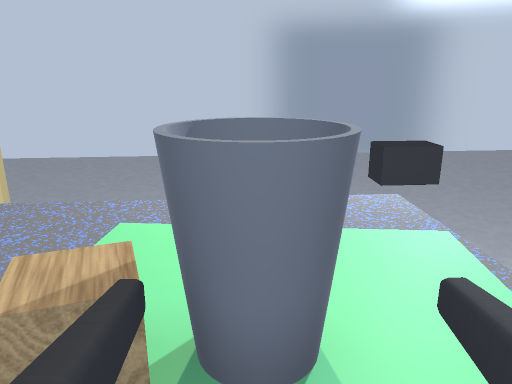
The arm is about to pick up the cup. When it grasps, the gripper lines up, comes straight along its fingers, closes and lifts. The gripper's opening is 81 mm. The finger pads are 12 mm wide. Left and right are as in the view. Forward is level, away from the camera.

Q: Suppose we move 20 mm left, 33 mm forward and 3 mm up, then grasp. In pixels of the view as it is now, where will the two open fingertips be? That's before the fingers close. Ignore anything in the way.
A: (113, 239) and (342, 238)

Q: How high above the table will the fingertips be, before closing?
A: 59 mm

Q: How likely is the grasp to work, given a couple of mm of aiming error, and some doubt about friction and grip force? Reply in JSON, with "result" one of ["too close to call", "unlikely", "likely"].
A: {"result": "unlikely"}

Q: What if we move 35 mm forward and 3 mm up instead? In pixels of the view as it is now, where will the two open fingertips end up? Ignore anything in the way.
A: (170, 237) and (396, 236)
